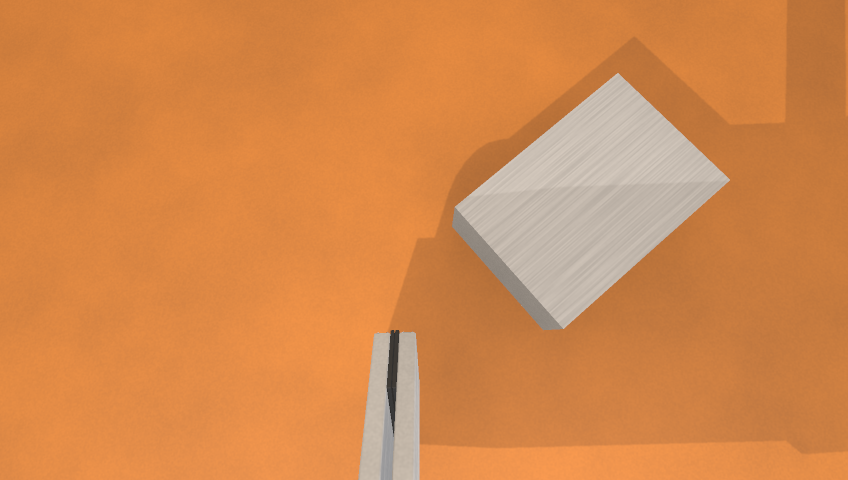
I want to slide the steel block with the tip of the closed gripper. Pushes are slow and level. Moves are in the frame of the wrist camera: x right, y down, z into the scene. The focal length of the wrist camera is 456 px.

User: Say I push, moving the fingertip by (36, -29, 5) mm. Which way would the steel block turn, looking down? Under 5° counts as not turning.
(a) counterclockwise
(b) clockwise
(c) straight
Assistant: c
